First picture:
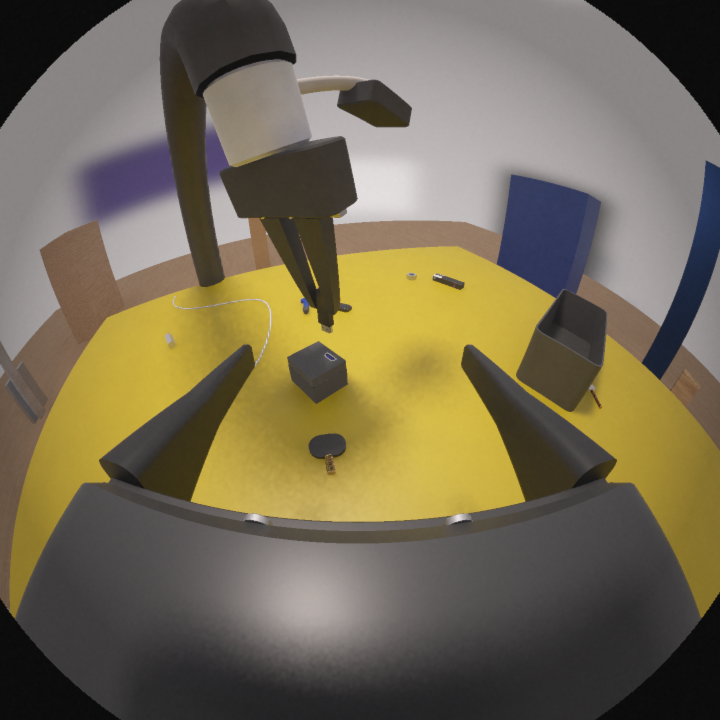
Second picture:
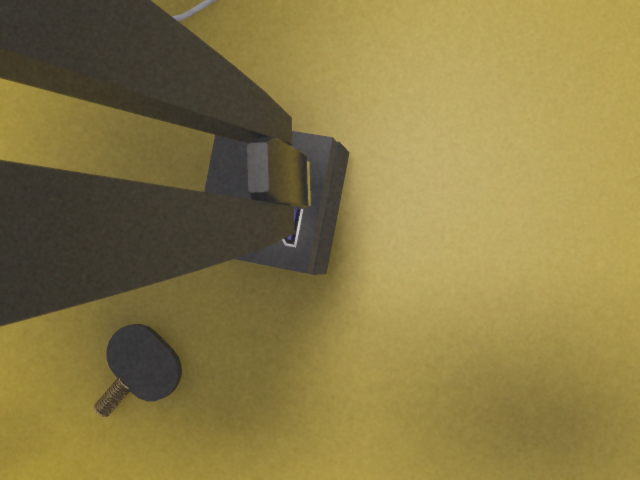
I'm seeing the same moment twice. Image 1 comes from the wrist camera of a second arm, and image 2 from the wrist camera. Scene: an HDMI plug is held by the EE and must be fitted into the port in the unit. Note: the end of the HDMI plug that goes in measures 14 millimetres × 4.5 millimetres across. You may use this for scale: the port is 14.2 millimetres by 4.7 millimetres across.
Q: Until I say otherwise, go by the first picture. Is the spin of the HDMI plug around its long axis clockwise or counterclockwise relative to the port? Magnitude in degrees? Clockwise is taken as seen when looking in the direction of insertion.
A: Counterclockwise, 12°
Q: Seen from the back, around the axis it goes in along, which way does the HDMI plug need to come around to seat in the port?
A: Clockwise
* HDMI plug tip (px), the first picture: (326,330)
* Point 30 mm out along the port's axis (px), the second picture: (268,218)
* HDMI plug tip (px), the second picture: (303,184)
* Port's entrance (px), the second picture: (291,223)
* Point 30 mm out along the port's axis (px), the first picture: (327,333)
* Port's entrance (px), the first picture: (329,357)
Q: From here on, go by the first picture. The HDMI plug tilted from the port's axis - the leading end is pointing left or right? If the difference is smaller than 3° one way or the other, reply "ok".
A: ok
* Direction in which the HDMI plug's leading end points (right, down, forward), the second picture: [0.20, 0.01, 0.98]
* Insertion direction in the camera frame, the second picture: [0.19, 0.04, 0.98]
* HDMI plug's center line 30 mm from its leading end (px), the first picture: (324,306)
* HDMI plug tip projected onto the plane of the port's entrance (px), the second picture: (318,192)
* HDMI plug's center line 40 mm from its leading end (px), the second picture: (268,171)
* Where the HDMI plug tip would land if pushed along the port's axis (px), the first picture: (328,348)
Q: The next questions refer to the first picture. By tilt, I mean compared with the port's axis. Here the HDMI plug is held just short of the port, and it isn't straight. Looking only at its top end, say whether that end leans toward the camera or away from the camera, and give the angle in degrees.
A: Toward the camera, 2°
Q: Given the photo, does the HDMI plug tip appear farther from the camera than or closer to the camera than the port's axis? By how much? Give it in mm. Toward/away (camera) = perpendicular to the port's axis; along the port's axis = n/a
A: Farther, 15 mm
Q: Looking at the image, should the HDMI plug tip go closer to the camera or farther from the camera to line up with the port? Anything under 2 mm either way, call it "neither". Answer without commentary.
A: Closer
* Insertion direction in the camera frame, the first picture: [0.01, 0.76, 0.64]
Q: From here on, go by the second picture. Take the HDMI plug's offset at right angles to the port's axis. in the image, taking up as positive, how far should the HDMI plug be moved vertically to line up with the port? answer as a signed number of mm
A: -11 mm
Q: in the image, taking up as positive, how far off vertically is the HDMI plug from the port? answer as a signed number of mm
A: +11 mm
